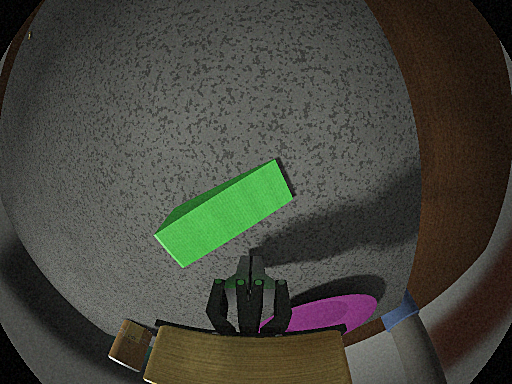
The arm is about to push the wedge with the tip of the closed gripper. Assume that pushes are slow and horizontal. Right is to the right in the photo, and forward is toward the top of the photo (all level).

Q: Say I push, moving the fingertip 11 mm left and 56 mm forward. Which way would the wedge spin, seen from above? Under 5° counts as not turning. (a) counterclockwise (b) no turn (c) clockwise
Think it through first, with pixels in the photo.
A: The push goes from (251, 265) to (233, 206).
In the photo, it goes mostly up.
The center of mass is at (211, 218). Projected to the push's height, it's at (213, 213).
The push's line passes right of the center of mass.
Pushing up, right of the center of mass, turns it counterclockwise.
Answer: a

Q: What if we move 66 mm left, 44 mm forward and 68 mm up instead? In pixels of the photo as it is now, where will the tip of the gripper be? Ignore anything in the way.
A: (114, 289)
